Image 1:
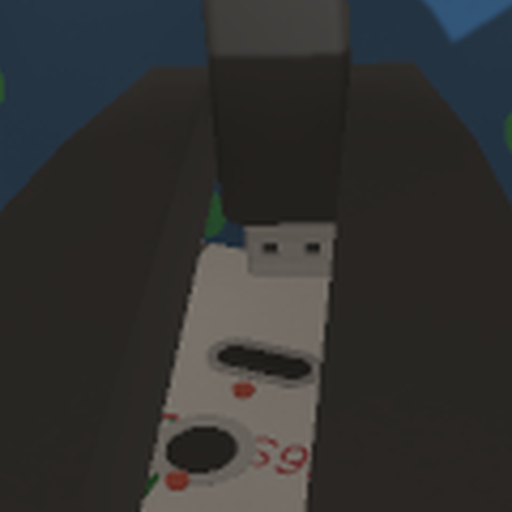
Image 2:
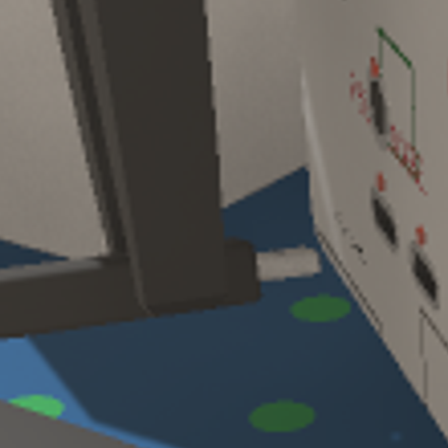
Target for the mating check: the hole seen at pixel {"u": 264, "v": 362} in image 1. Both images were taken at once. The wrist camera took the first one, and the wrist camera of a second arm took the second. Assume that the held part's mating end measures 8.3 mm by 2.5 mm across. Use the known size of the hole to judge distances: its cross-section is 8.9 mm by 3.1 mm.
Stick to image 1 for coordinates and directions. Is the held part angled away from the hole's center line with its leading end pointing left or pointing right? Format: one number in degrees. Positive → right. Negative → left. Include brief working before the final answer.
Leading end at (294,271)
20 mm back along its center line: (281,72)
If it were straight, that would be at (281,72)
The difference has a component of 0.0 px left
At about 12.25 px/mm, that's 0.0 / 12.25 = 0.0 mm
Its rear end leans asin(0.0 / 20) = 0° that way
Final answer: 0
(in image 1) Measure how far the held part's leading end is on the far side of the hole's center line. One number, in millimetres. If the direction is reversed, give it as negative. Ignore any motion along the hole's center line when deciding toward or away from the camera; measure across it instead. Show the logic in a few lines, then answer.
Image 1: leading end at (294,271), hole at (264,362)
Image 2: leading end at (312,259), hole at (384,220)
Let g be the gap along the axis, d the offset away from image 1's camera, and s the offset to the right in image 1
s ≈ 3.3 mm
In image 1 it looks 7.9 mm out along the axis: 0.78 g + 0.63 d - 0.01 s = 7.9
In image 2 it looks 3.1 mm across the axis (down is positive): 1.0 d + 0.06 s = 3.1
Solving: g = 7.8 mm, d = 2.9 mm
Final answer: 2.9
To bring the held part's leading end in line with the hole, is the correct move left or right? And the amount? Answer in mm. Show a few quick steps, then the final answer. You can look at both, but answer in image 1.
Leading end at (294,271), hole at (264,362)
Gap along the axis ≈ 7.8 mm
Pushed straight in, it lands at (299,340)
Its miss has a component of 36.9 px right
Scale that way ≈ 11.15 px/mm
Offset = 36.9 / 11.15 = 3.3 mm
Final answer: left, 3.3 mm
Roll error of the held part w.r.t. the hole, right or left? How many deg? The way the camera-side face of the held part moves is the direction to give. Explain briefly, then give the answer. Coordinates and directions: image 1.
Across its leading end, its midline runs from (248,271) to (341,271)
Matched to the hole, that would run from (252,263) to (338,279)
So it's rolled about 19° right
Final answer: right, 19°
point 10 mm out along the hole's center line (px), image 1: (256,273)
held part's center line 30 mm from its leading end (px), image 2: (34,299)
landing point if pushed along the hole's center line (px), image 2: (382,249)
